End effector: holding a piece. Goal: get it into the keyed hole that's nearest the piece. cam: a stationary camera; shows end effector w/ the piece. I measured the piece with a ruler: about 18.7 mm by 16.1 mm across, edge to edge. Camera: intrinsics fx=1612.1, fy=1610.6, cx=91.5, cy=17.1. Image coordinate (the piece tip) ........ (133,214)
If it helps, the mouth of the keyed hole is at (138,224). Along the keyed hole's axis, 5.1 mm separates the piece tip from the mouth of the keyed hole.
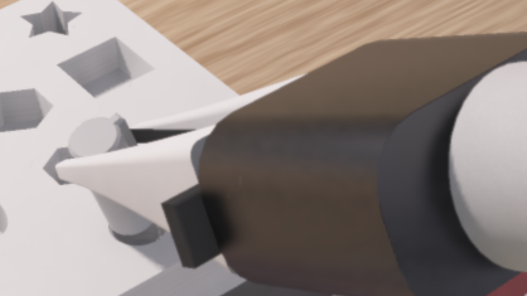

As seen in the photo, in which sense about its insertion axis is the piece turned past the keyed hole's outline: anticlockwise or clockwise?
anticlockwise
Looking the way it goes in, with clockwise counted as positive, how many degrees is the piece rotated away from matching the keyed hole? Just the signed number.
-5
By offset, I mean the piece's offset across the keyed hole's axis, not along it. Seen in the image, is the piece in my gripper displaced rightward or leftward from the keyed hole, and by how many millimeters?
Leftward, 1.3 mm
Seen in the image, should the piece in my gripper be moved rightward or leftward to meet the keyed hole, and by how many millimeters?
Rightward, 1.3 mm
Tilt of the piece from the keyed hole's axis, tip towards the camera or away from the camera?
away
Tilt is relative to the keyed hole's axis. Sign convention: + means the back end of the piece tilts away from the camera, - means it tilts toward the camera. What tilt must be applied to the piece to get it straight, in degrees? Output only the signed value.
+12
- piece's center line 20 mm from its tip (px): (114,178)
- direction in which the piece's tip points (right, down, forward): [0.30, 0.63, 0.72]
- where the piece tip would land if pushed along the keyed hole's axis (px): (134,226)
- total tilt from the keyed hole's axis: 17 degrees
